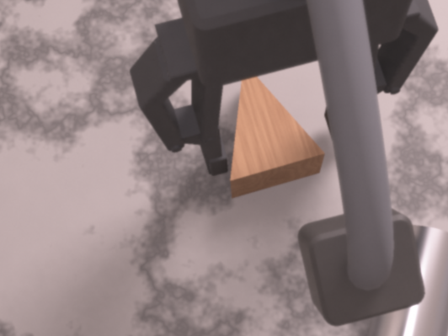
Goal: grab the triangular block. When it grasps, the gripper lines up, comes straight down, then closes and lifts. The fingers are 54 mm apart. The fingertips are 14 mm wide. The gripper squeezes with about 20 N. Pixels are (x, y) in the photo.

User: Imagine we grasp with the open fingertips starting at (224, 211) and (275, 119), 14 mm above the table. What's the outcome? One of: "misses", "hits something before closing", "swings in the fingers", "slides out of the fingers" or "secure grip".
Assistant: hits something before closing
